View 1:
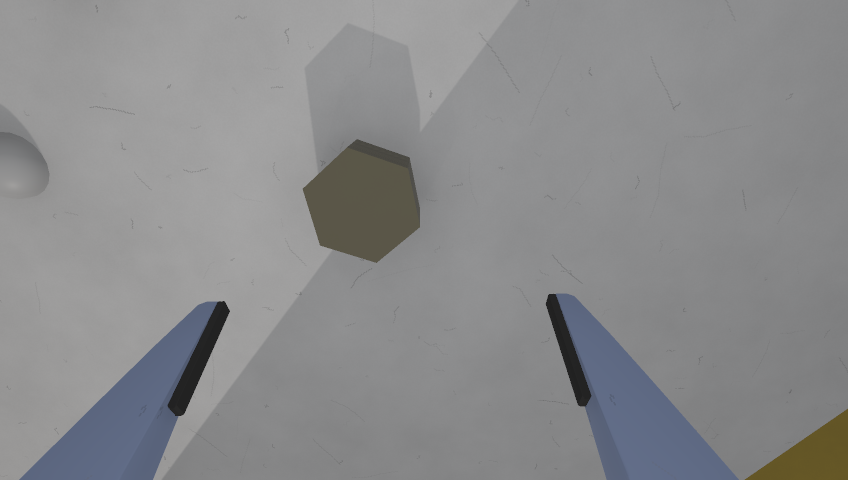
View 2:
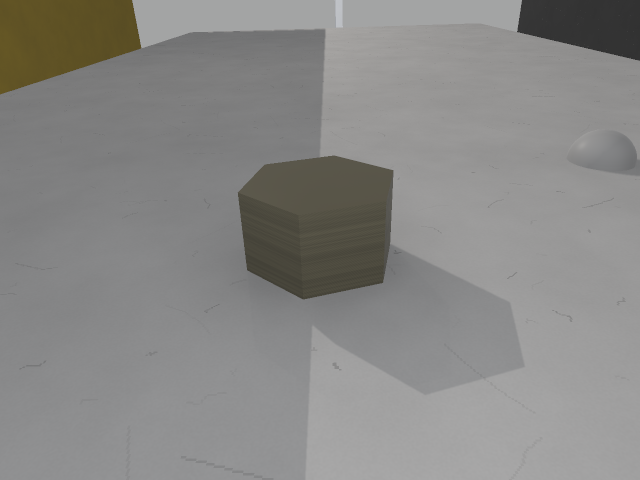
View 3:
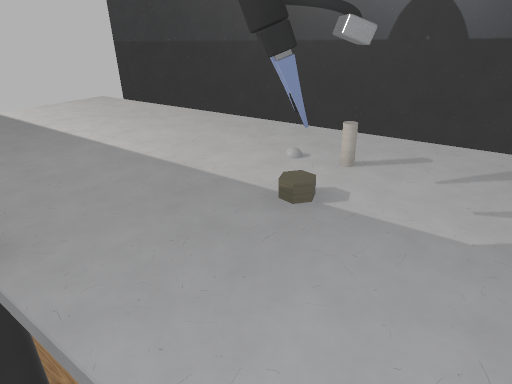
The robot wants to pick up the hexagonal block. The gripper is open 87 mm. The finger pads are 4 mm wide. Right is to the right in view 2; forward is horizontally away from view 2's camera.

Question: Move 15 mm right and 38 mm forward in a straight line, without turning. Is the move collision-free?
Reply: Yes.
